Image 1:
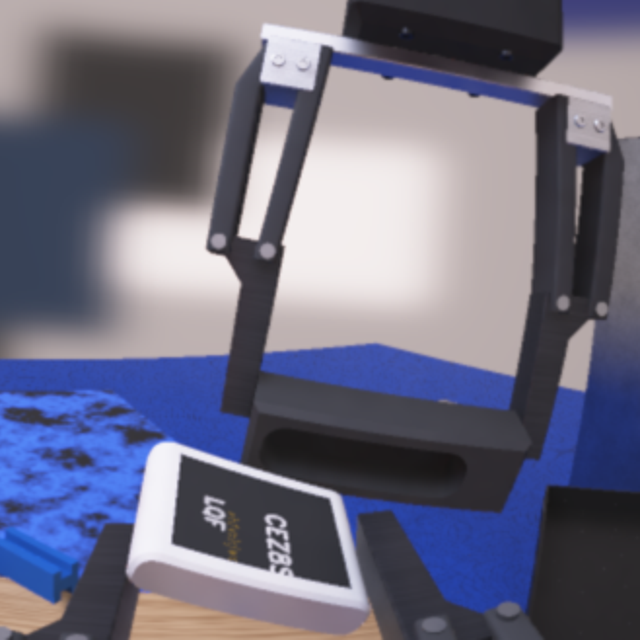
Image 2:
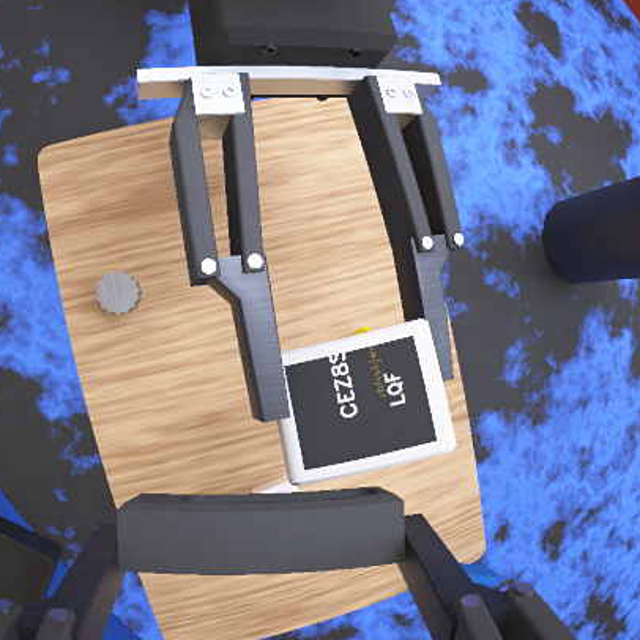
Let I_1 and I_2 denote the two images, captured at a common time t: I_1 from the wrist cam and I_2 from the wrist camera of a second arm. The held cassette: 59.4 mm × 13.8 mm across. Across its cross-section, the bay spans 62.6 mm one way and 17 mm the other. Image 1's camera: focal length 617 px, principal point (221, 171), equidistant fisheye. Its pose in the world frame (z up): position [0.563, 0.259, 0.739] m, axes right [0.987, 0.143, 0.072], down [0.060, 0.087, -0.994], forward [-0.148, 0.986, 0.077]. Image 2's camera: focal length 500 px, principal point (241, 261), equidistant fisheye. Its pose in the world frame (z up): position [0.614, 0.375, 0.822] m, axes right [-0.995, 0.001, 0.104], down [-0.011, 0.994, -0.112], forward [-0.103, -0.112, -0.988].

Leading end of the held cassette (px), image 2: (373, 468)

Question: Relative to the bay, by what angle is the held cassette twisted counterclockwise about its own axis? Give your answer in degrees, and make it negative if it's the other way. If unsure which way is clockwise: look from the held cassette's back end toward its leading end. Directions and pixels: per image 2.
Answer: -13
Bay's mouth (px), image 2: (281, 497)

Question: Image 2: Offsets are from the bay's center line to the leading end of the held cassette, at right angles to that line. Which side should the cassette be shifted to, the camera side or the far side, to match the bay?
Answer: The camera side, 14.4 mm.

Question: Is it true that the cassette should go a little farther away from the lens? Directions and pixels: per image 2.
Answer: No
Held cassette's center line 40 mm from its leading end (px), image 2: (350, 358)

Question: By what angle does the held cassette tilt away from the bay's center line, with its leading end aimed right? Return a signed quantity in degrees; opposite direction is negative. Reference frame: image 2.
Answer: 9

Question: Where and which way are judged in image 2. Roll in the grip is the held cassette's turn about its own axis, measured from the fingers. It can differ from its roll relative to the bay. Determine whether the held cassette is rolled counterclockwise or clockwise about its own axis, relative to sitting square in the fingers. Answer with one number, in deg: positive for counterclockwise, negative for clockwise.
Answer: -25
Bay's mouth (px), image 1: (365, 465)
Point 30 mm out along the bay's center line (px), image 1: (370, 530)
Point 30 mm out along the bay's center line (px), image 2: (278, 406)
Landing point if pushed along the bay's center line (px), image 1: (249, 472)
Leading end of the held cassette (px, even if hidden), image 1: (247, 484)
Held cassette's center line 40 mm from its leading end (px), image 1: (252, 582)
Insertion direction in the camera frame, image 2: [0.02, 0.94, -0.33]
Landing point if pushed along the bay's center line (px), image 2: (374, 486)
